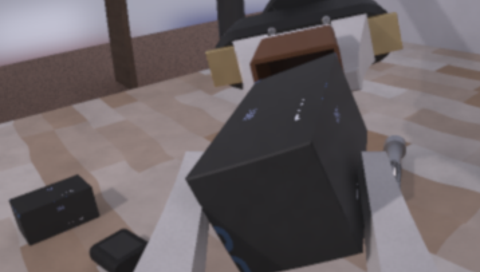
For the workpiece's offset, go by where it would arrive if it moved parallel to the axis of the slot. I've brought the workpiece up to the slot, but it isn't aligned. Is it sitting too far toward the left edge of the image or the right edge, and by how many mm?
The right edge, 4 mm
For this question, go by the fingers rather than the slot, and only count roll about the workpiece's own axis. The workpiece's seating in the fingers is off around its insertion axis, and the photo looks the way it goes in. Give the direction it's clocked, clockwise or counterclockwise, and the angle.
counterclockwise, 24°
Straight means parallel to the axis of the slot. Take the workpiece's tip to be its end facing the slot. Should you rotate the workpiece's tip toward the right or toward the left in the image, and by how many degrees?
Toward the left, 7°
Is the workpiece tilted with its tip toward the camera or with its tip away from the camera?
It's tilted 2° with its tip toward the camera.
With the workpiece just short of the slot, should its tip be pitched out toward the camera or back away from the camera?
Back away from the camera
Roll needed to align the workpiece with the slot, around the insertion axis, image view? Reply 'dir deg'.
cw 11
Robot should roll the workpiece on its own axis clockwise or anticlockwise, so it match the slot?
clockwise
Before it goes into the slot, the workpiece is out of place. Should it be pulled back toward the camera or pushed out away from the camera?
Pushed out
